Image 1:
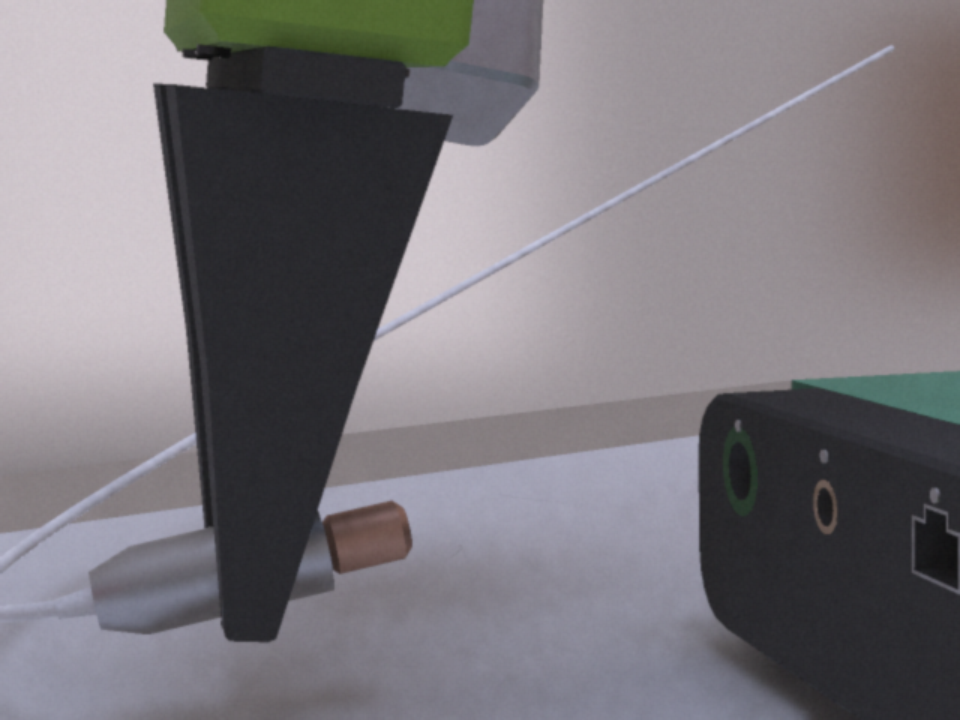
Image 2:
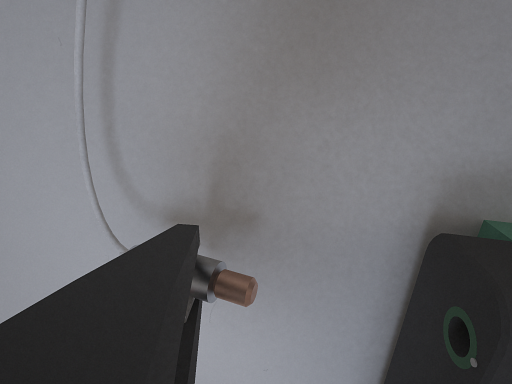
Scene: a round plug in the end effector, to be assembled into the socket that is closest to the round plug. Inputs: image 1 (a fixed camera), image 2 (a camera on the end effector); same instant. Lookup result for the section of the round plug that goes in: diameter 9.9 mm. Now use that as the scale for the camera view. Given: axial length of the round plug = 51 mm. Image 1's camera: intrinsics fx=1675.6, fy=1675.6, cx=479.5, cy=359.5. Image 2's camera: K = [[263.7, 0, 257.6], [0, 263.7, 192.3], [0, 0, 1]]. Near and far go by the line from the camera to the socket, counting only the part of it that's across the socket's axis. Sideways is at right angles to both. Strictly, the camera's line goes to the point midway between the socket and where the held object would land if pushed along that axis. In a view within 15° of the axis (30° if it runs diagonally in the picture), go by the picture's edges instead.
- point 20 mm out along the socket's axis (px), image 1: [630, 478]
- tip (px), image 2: [254, 293]
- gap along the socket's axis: 59.5 mm
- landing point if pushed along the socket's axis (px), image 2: [447, 327]

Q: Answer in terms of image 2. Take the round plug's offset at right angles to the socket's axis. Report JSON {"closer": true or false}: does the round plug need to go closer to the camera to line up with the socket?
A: {"closer": true}

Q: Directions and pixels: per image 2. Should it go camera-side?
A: Yes.
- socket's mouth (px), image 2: [458, 336]
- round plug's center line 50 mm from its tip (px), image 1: [102, 598]
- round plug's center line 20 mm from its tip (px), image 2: [202, 277]

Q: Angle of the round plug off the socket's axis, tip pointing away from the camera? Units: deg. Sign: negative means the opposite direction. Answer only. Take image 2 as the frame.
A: -7

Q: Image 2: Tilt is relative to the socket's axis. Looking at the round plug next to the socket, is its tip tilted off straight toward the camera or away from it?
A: Its tip is tilted off toward the camera.
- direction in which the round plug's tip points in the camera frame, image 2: [0.94, 0.17, -0.31]
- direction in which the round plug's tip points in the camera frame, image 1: [0.96, -0.21, 0.20]
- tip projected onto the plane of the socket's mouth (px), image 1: [745, 503]
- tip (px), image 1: [407, 527]
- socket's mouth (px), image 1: [739, 471]
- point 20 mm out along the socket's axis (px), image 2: [383, 322]

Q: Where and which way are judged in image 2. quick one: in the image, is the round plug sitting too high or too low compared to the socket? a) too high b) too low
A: a
